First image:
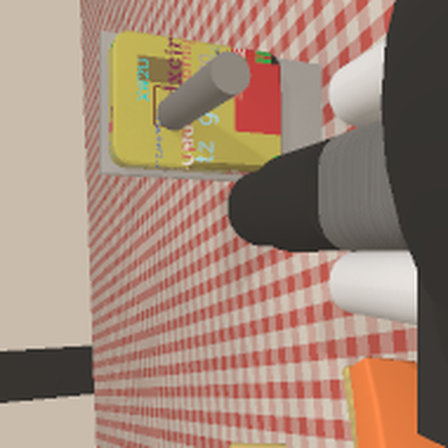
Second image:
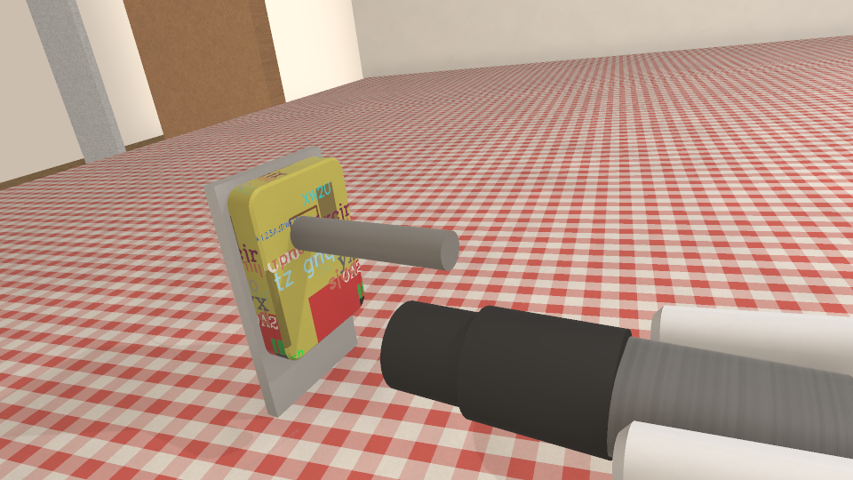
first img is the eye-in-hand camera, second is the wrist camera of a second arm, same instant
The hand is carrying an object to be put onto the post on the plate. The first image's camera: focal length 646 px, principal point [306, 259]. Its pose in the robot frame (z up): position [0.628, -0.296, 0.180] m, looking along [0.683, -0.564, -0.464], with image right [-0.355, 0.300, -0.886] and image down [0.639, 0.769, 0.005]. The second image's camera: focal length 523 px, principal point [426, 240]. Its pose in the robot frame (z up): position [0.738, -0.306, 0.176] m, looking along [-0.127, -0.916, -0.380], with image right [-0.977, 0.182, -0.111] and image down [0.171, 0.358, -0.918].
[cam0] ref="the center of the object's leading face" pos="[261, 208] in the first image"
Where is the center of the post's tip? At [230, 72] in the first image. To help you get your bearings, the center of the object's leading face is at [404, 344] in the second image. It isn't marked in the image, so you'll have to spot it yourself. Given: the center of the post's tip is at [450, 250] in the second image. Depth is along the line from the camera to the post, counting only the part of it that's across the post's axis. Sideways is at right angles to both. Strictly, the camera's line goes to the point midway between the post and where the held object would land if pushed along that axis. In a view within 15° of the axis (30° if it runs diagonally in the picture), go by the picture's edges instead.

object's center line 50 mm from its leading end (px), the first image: [375, 188]
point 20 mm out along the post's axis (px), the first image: [263, 49]
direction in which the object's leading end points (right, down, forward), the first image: [-0.46, 0.00, 0.89]
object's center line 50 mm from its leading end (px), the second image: [666, 404]
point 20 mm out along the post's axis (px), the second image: [523, 259]
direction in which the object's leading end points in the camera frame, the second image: [-0.87, -0.10, 0.49]
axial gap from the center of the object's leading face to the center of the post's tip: 0.59 cm
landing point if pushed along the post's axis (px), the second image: [381, 339]
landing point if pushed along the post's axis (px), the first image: [252, 210]
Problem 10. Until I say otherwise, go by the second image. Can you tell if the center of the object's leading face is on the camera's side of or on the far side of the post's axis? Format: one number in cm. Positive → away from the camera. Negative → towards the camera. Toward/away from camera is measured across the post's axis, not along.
-2.60
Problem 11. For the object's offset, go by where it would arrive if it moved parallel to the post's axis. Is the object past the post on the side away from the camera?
No
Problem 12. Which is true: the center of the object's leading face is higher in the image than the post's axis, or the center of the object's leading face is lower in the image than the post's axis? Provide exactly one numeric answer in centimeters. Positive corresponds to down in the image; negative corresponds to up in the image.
2.30
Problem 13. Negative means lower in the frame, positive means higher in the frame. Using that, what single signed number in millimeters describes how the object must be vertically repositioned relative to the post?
+23.0 mm
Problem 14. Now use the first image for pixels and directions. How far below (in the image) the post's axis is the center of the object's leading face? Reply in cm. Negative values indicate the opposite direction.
3.33
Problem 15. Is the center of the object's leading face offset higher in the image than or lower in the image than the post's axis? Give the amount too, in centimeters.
lower, 3.33 cm
